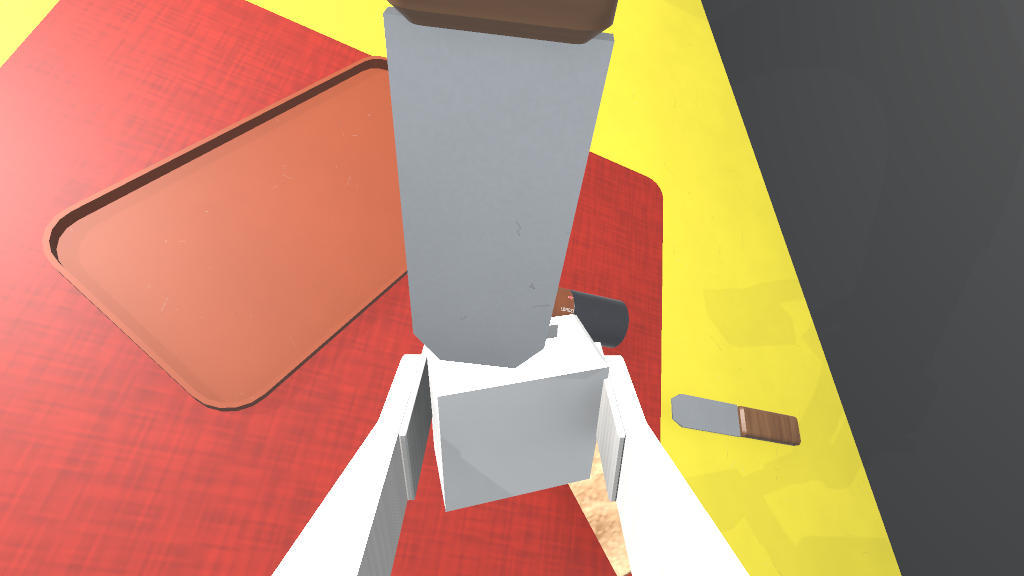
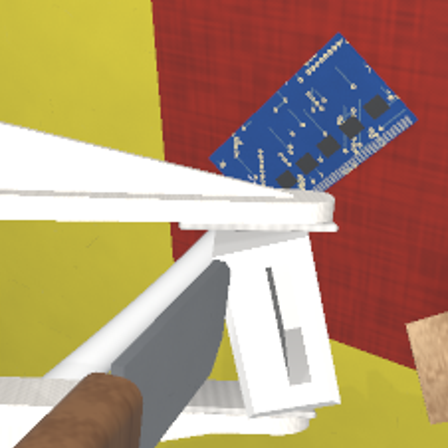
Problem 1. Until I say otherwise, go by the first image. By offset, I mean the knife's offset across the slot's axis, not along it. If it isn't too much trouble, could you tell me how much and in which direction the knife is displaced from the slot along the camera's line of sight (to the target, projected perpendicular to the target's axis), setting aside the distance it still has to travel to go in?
12.7 mm toward the camera
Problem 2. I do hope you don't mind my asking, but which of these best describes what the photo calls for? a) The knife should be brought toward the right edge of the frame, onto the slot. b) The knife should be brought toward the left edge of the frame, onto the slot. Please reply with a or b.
a
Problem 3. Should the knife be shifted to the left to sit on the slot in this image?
No
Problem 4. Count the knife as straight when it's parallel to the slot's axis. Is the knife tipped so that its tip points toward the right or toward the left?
Its tip points toward the left.
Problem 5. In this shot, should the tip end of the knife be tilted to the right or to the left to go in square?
It should be tilted to the right.
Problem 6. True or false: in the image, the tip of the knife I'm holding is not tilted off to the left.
False
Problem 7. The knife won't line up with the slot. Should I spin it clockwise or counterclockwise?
Spin it 19° counterclockwise.
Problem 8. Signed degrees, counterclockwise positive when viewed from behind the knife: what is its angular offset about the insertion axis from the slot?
-19
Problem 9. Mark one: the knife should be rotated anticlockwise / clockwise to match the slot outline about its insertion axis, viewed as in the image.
anticlockwise
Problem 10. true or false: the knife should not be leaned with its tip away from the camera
true
